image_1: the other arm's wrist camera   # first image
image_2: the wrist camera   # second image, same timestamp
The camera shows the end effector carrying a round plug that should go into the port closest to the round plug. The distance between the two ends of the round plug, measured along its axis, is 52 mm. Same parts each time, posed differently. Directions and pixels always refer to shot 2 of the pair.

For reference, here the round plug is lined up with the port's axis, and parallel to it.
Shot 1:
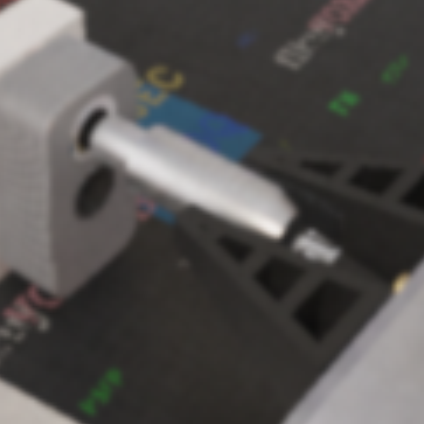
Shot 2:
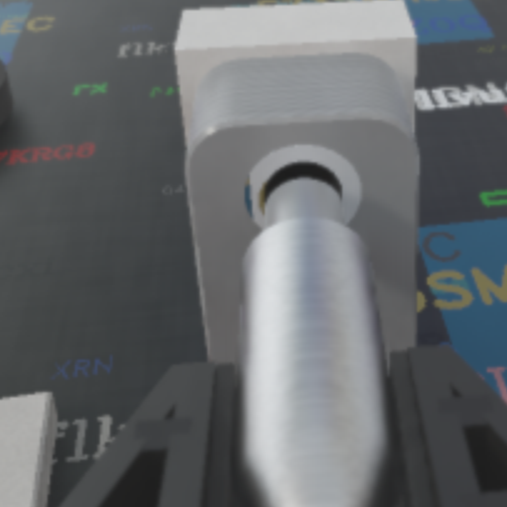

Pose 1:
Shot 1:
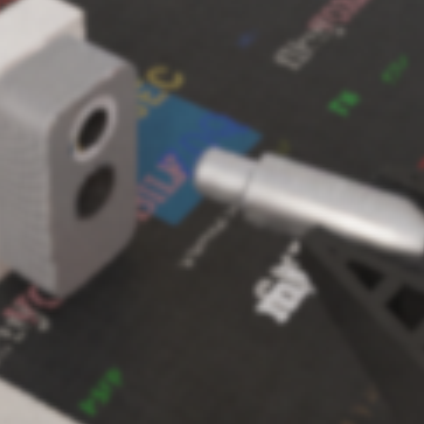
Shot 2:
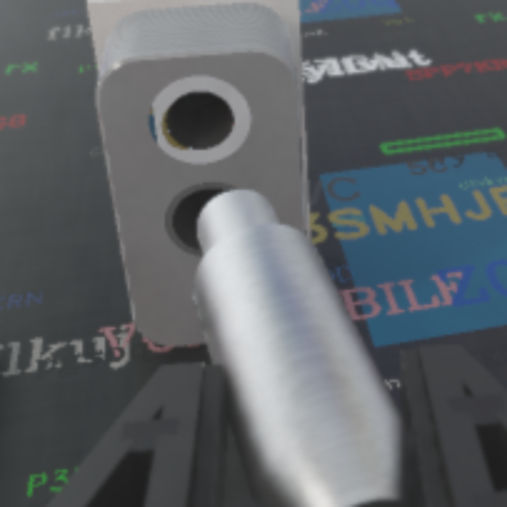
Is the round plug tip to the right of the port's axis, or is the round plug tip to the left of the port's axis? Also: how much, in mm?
Right, 4.6 mm
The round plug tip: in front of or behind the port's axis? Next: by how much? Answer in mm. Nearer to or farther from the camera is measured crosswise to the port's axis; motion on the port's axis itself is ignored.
In front, 0.6 mm
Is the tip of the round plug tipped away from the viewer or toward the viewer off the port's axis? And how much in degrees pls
Away, 2°
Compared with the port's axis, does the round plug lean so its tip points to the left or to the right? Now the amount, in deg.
Left, 11°

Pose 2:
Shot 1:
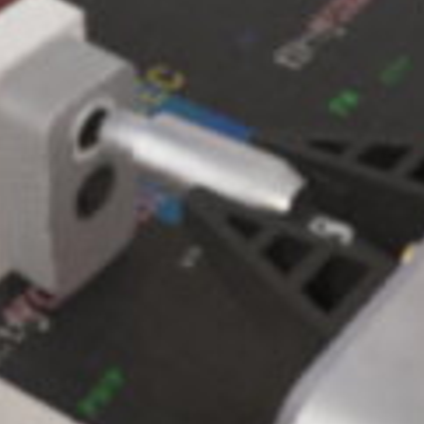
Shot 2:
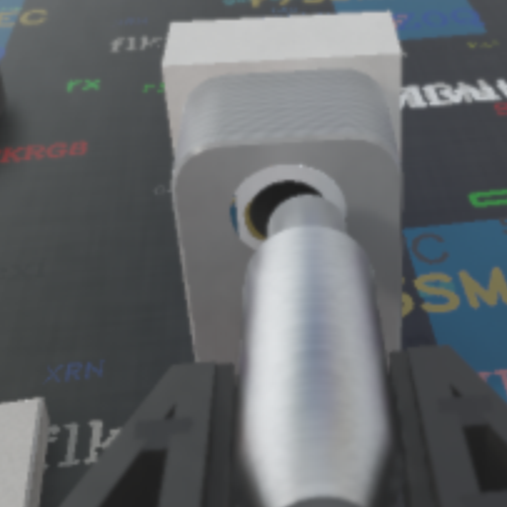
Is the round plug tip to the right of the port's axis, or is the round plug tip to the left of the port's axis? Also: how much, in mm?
Right, 2.6 mm
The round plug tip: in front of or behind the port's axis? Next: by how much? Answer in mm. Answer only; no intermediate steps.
In front, 0.2 mm
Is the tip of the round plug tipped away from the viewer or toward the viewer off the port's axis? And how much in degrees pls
Away, 7°
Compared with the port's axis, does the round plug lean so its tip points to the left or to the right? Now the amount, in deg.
Right, 1°

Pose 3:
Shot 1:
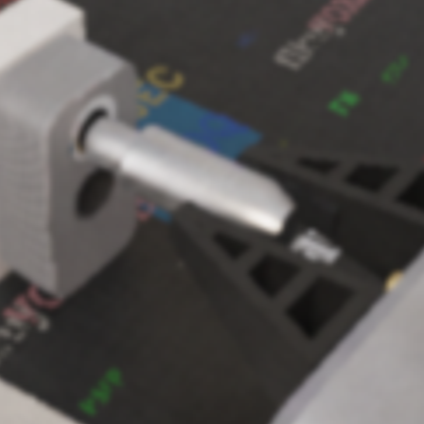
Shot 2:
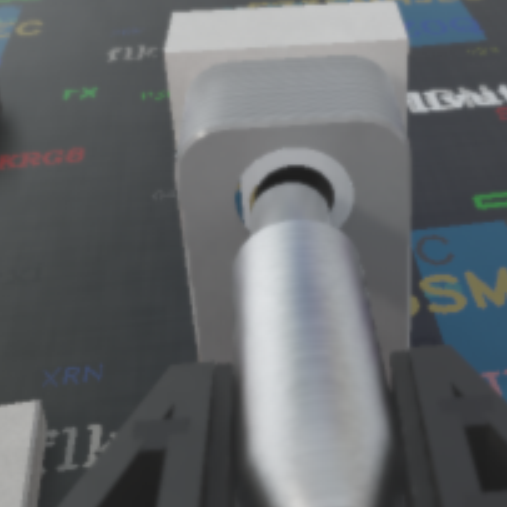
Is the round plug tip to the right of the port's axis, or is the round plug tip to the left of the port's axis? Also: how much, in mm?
Left, 0.9 mm
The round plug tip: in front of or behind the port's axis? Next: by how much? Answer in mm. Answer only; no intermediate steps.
Behind, 1.1 mm
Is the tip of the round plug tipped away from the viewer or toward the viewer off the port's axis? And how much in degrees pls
Away, 1°
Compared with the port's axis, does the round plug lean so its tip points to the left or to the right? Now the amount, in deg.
Left, 2°
